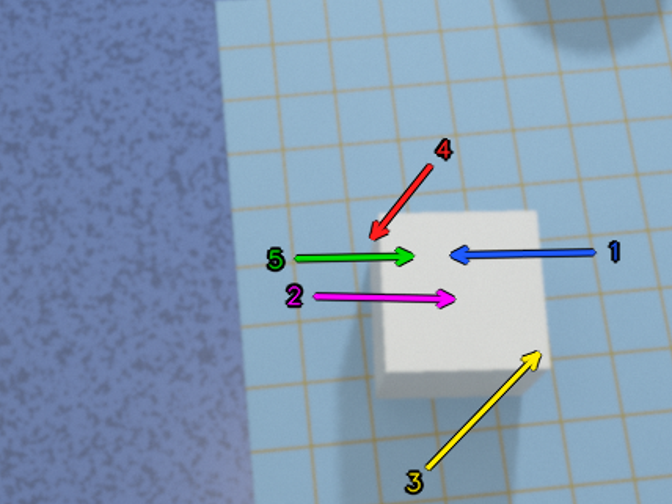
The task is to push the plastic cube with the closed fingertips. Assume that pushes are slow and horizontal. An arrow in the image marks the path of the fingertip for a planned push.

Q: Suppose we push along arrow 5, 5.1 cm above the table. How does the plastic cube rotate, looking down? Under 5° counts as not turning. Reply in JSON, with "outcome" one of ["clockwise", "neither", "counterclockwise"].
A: {"outcome": "clockwise"}
